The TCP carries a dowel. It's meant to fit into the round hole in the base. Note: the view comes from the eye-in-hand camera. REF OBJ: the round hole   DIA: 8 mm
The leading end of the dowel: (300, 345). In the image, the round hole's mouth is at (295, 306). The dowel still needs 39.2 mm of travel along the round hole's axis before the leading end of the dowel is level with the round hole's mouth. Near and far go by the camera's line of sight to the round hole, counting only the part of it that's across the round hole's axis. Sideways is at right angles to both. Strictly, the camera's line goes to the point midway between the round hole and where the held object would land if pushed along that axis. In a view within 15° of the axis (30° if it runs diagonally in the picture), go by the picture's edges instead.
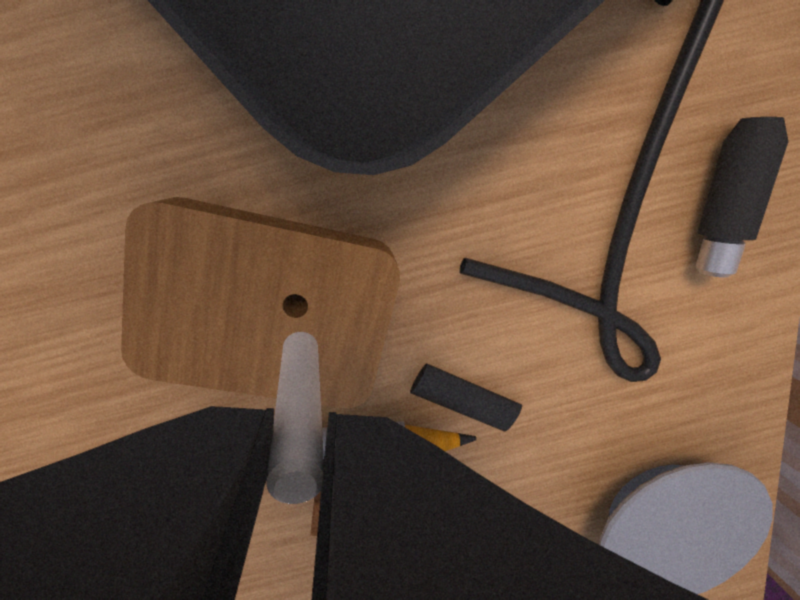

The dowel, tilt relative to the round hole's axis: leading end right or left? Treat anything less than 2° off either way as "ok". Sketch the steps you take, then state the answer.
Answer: Leading end at (300, 345)
30 mm back along its center line: (297, 431)
If it were straight, that would be at (278, 429)
The difference has a component of 19.3 px right
At about 6.57 px/mm, that's 19.3 / 6.57 = 2.9 mm
Its back end leans asin(2.9 / 30) = 6° that way, so its leading end points left
So: left
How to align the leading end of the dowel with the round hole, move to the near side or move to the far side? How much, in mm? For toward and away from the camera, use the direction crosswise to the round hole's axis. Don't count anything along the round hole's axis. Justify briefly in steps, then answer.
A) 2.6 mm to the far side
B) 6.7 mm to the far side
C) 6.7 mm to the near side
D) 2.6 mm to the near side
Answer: Leading end at (300, 345), round hole at (295, 306)
Gap along the axis ≈ 39.2 mm
Pushed straight in, it lands at (315, 291)
Its miss has a component of 20.1 px to the near side
Scale that way ≈ 3.0 px/mm
Offset = 20.1 / 3.0 = 6.7 mm
So: B
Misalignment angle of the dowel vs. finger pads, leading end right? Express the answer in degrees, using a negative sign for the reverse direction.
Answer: -6
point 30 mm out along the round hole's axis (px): (279, 347)
